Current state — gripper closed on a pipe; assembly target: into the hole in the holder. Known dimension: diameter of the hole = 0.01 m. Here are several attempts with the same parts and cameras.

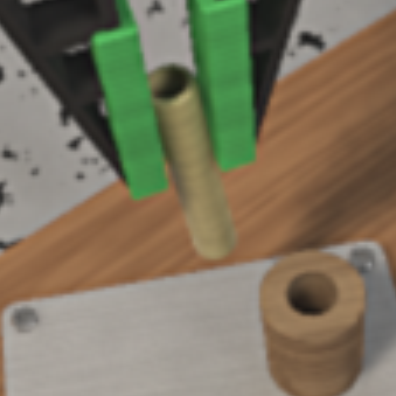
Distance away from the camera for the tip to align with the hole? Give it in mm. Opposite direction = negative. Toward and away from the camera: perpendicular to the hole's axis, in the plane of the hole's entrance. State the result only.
-13.4
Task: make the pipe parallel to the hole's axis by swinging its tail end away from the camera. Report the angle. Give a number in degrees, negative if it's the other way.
4
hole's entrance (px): [312, 293]

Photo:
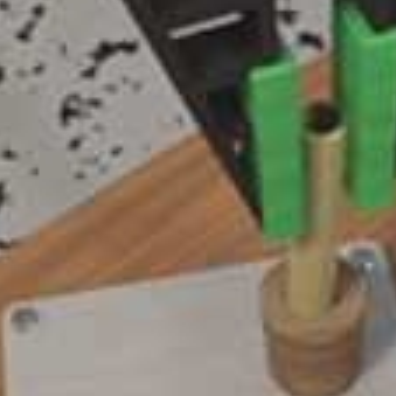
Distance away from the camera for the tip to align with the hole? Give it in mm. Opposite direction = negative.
1.4
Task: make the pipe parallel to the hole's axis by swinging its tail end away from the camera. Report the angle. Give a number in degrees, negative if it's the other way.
-3
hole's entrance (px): [312, 293]

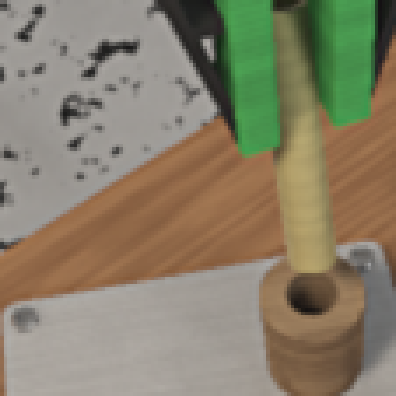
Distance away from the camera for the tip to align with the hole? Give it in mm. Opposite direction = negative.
2.5
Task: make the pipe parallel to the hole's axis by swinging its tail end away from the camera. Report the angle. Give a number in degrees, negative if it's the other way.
-20
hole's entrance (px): [312, 293]

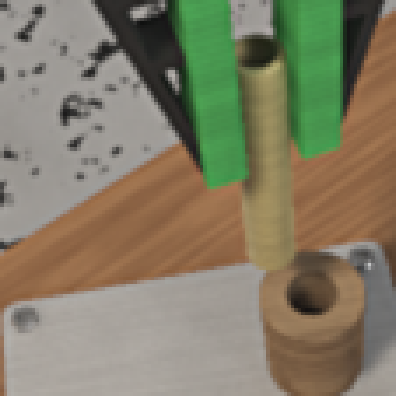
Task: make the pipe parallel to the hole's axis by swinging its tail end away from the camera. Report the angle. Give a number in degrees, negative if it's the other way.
-1
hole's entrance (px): [312, 293]

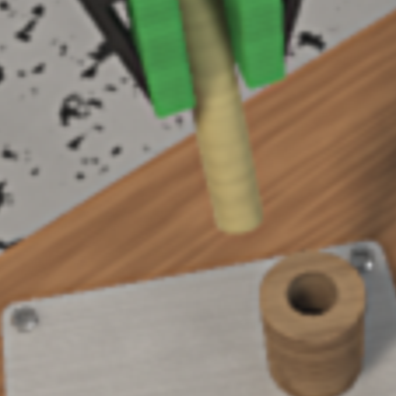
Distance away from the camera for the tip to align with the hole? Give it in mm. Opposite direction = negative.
-5.3
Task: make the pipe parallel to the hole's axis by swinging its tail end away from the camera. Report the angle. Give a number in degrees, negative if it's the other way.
-18
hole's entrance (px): [312, 293]

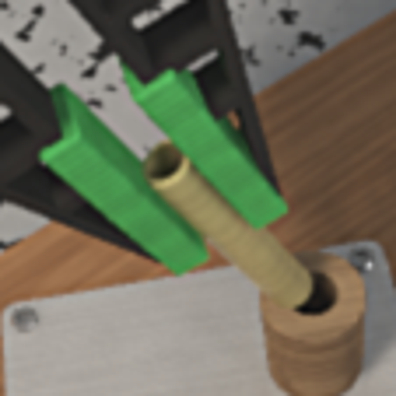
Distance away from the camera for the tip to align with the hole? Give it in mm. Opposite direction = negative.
-0.4
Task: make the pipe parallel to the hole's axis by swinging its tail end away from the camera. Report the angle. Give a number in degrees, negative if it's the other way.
6
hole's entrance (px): [312, 293]

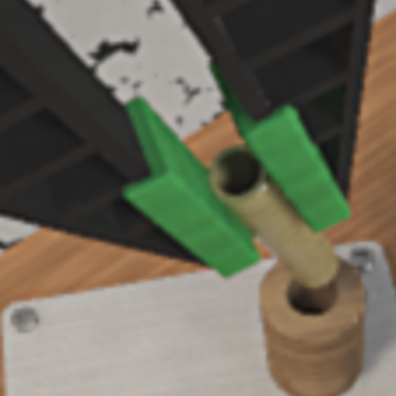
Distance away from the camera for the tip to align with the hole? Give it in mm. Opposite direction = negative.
1.8
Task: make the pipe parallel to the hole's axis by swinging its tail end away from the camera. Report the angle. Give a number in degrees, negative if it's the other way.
18
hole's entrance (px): [312, 293]

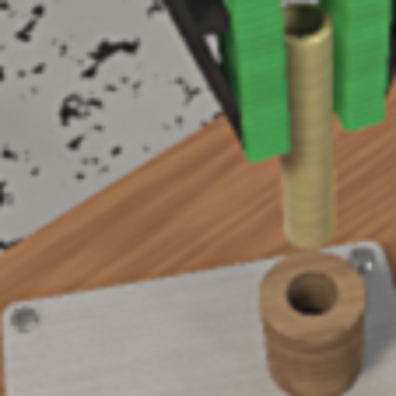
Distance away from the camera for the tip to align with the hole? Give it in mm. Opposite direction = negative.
0.0
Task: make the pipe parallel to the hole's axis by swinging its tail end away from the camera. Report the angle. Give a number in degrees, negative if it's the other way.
0
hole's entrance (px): [312, 293]
